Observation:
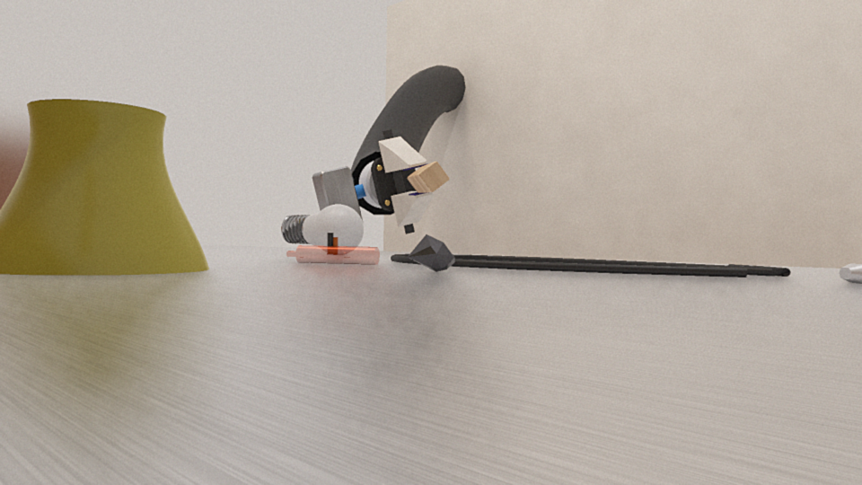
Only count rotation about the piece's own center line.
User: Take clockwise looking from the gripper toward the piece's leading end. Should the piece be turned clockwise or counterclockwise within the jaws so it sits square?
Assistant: counterclockwise

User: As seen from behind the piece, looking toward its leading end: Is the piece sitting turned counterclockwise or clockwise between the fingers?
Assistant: clockwise

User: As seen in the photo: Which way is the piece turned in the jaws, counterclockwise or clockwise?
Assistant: counterclockwise

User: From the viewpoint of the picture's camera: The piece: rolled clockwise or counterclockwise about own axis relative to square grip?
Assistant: counterclockwise

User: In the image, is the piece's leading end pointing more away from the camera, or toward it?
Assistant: toward
